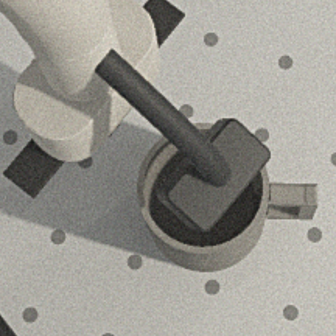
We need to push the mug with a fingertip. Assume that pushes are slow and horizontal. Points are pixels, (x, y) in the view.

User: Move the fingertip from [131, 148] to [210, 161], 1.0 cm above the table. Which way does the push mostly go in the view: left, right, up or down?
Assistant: right

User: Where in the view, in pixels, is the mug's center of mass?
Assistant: [215, 202]

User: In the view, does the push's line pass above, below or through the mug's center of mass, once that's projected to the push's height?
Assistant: Above it

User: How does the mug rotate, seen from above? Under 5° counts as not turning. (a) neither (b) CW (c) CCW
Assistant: b
